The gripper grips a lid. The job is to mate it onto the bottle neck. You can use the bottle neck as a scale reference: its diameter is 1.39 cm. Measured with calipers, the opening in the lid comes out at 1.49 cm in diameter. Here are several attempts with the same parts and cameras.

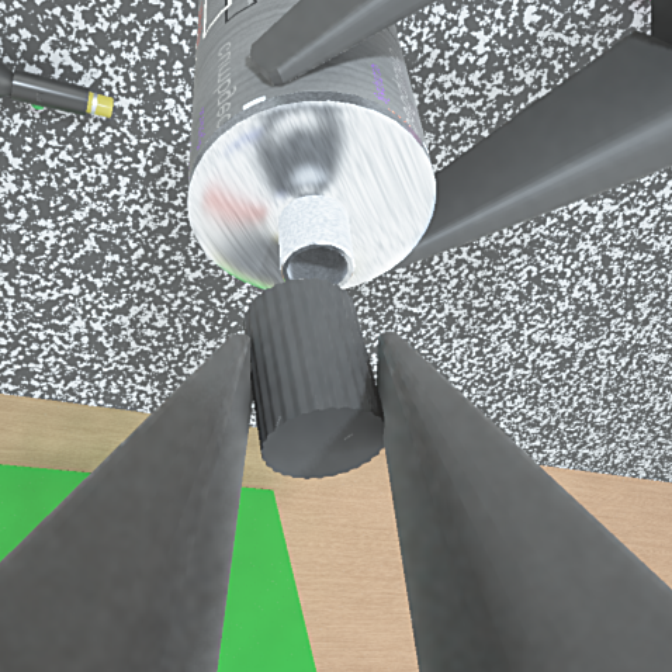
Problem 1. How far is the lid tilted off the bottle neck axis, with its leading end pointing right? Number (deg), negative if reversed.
-6
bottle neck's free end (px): [317, 269]
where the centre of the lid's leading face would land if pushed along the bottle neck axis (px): [296, 283]
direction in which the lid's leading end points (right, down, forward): [-0.15, -0.76, 0.63]

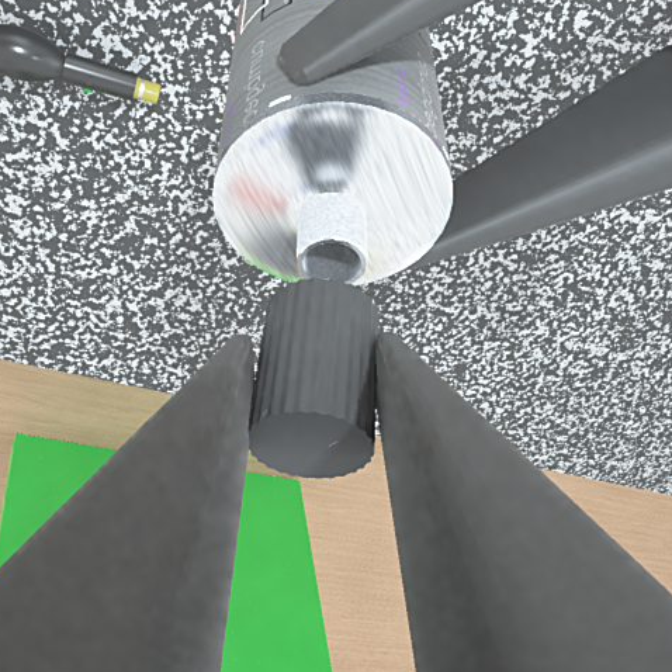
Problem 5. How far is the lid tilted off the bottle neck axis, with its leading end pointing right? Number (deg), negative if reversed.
+4
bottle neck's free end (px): [331, 264]
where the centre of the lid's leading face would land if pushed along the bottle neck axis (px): [322, 262]
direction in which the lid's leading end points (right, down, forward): [0.10, -0.79, 0.61]

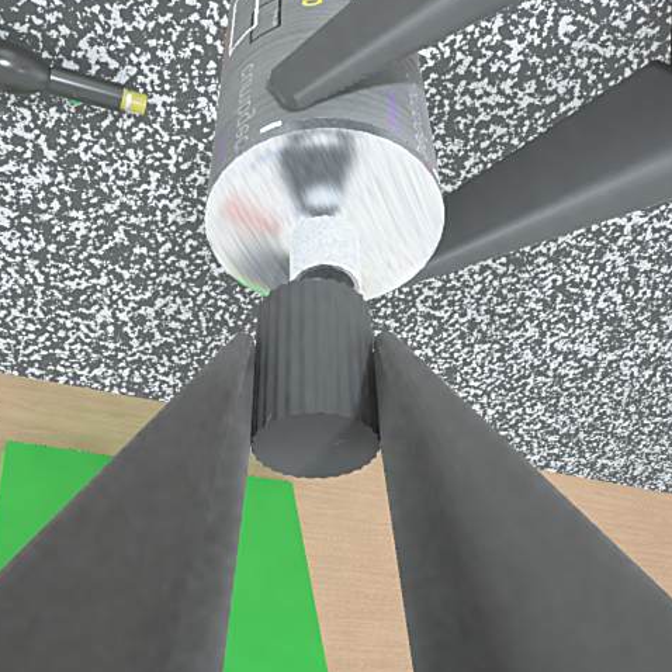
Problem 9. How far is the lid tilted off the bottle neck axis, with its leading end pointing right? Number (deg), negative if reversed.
0
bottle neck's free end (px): [325, 288]
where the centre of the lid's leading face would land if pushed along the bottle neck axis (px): [313, 275]
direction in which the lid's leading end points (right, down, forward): [0.01, -0.79, 0.61]

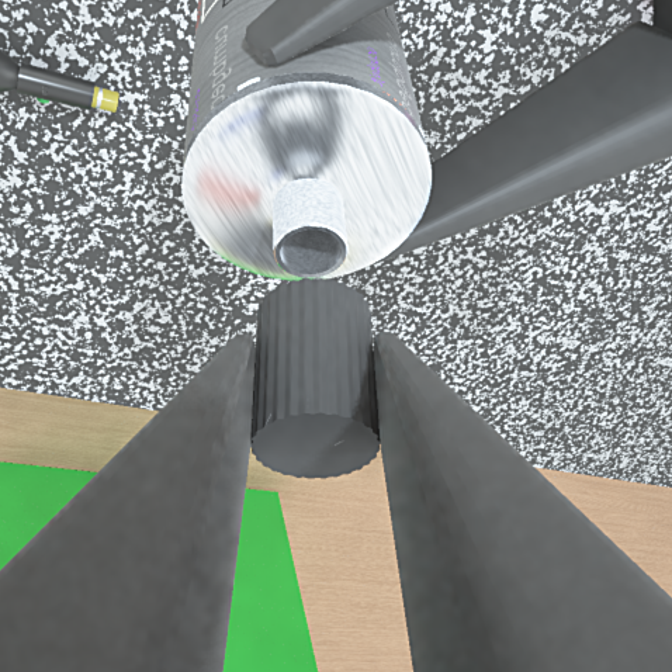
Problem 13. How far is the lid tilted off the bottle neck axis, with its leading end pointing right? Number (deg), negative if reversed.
+2
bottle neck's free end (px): [310, 252]
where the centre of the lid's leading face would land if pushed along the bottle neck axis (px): [310, 274]
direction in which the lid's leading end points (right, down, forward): [0.01, -0.79, 0.61]

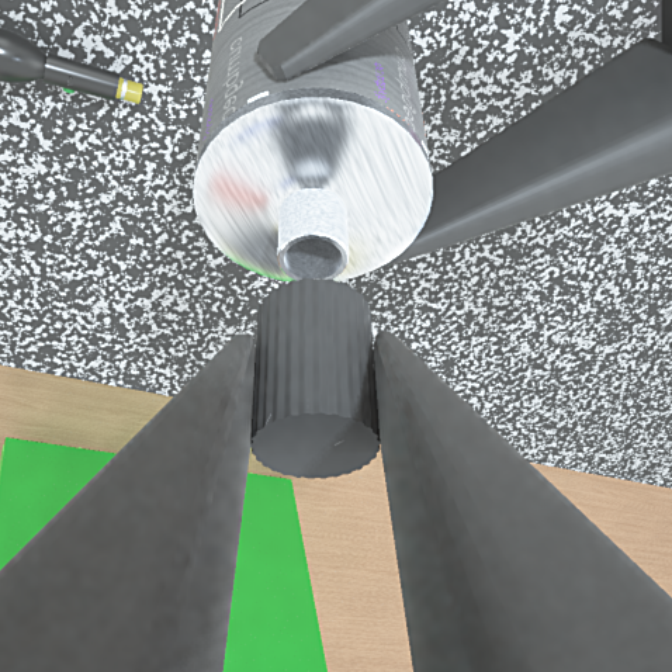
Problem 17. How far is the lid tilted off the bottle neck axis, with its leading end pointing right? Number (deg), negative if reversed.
0
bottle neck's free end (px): [313, 259]
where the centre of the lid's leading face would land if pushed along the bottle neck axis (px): [313, 259]
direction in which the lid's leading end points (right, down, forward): [0.01, -0.79, 0.61]

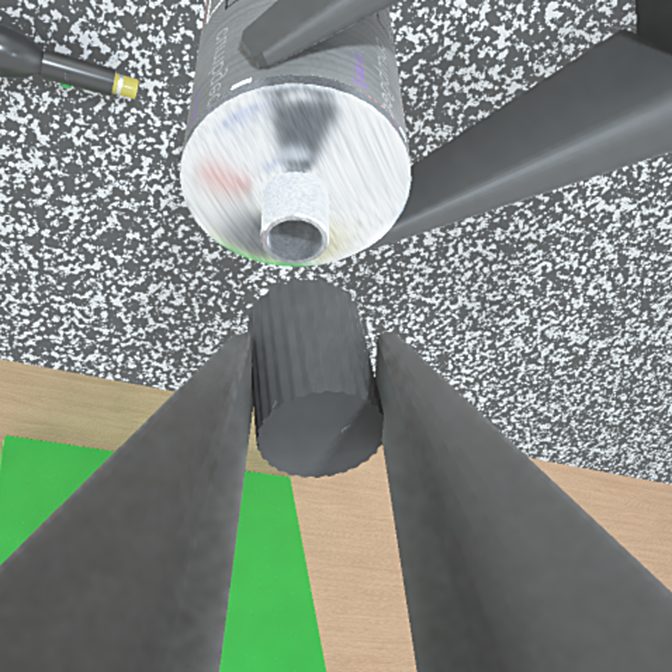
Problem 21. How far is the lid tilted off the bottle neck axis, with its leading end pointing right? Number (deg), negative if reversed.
-6
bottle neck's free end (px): [294, 240]
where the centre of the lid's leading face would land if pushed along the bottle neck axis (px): [303, 240]
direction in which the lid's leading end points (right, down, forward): [-0.10, -0.68, 0.73]

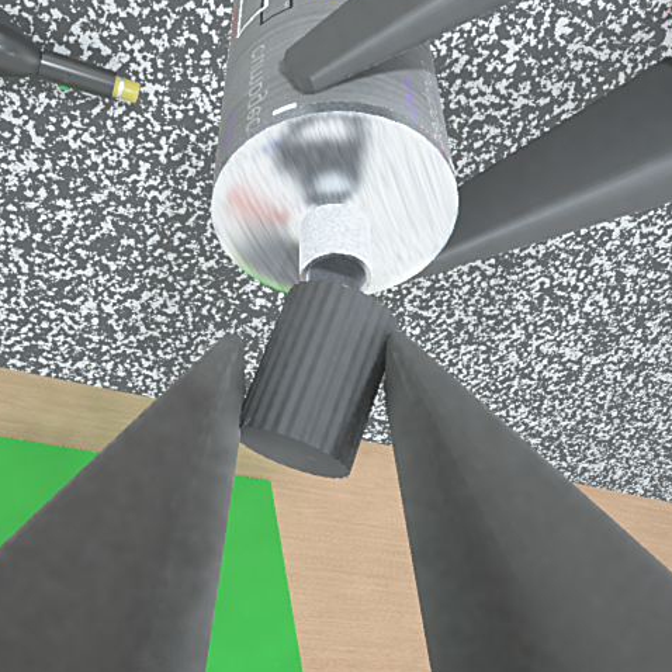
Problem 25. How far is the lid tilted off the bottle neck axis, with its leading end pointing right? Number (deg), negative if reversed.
+21
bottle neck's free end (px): [336, 277]
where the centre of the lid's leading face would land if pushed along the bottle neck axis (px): [341, 271]
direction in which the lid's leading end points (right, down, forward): [0.34, -0.87, 0.35]
